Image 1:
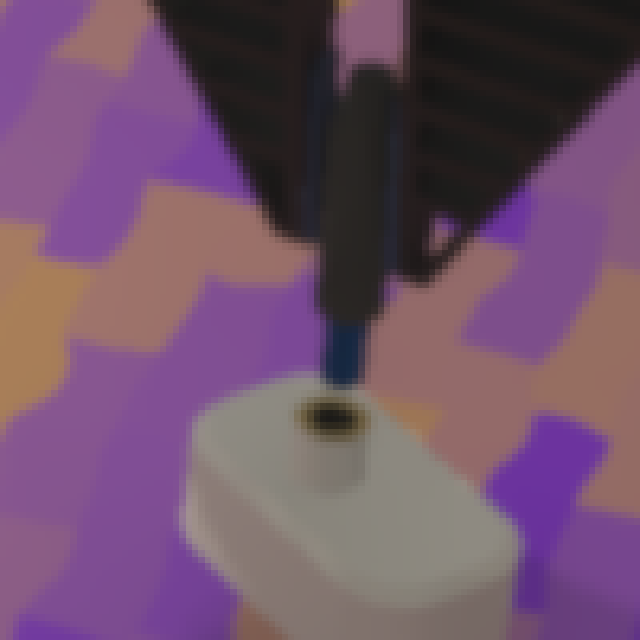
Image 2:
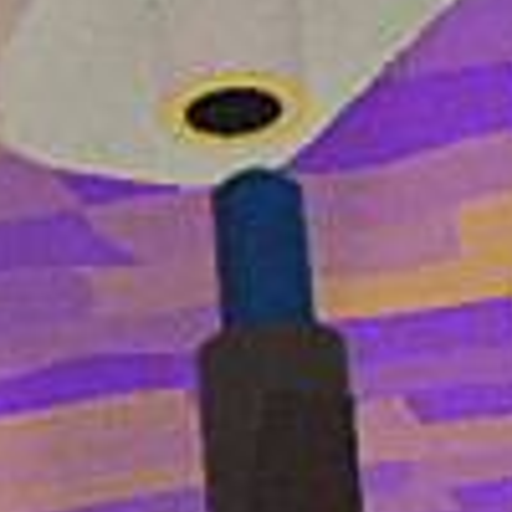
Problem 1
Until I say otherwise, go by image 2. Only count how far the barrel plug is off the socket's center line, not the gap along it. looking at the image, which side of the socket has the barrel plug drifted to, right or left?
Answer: right

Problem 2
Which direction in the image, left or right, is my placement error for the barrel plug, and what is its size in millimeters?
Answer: Right, 1 mm
